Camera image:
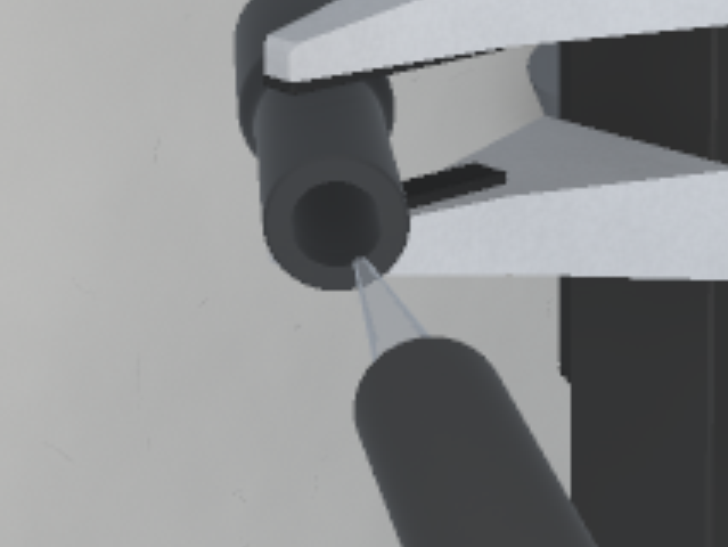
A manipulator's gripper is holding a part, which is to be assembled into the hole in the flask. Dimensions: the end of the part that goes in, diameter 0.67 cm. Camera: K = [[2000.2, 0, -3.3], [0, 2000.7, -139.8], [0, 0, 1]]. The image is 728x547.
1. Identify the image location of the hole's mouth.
(336, 224)

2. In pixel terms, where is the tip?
(361, 264)

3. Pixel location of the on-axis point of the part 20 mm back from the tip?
(407, 361)

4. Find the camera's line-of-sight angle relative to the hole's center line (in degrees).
22

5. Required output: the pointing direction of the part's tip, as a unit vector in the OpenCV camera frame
[0.00, -0.17, 0.98]

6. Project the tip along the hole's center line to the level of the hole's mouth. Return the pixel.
(352, 218)

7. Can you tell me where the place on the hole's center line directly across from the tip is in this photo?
(344, 271)

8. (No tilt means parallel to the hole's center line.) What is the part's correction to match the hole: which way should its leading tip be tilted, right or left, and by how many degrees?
Right, 6 degrees

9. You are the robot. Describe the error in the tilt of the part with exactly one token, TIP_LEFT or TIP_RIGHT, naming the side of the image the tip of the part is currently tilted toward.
TIP_LEFT
